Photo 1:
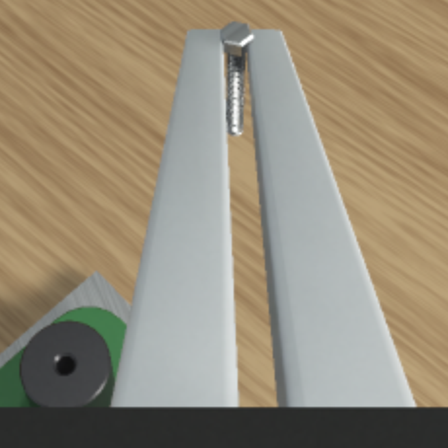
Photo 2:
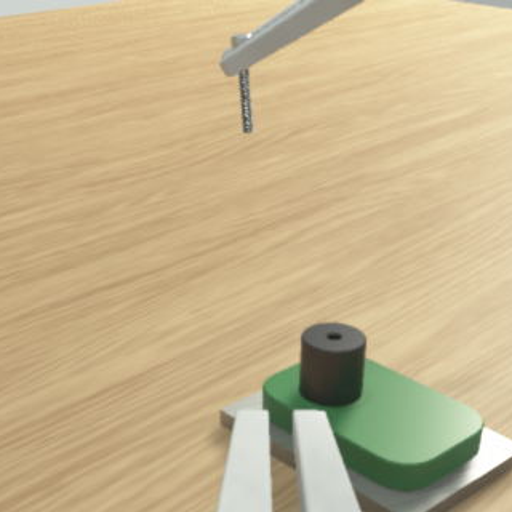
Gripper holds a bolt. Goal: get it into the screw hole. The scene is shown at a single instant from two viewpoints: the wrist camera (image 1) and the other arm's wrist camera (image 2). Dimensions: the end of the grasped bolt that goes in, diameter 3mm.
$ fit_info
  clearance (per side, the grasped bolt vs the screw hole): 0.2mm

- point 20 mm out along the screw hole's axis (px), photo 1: (53, 322)
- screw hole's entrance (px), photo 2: (334, 336)

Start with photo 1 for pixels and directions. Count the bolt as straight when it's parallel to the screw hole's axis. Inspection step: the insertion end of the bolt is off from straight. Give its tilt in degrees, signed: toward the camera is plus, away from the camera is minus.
5°

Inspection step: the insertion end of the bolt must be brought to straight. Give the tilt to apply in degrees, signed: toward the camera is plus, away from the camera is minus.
-5°
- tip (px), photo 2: (248, 132)

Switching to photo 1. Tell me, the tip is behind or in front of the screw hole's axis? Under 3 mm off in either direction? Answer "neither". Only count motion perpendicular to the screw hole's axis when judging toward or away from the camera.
behind
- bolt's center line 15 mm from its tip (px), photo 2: (243, 74)
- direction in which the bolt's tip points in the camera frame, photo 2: [0.07, 0.86, 0.50]
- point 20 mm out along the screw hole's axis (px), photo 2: (338, 265)

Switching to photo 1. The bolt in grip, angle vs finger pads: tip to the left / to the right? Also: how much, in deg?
1° right
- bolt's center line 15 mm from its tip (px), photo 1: (235, 72)
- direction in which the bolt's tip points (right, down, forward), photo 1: [0.00, 0.69, 0.72]
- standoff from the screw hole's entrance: 4.43 cm
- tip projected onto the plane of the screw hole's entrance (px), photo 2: (246, 284)

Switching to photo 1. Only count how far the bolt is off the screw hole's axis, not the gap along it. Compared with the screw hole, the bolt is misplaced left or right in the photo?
Right

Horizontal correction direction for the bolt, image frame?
left
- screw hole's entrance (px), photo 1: (65, 364)
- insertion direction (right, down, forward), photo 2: [-0.02, 0.87, 0.50]
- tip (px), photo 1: (234, 129)
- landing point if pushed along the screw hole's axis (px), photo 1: (229, 245)
